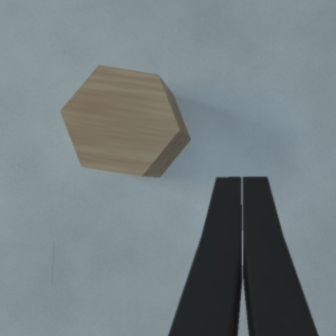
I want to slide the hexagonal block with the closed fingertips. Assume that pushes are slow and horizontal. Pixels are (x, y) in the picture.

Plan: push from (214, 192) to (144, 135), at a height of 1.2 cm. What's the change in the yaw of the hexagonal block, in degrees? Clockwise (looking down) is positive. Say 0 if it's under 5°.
0
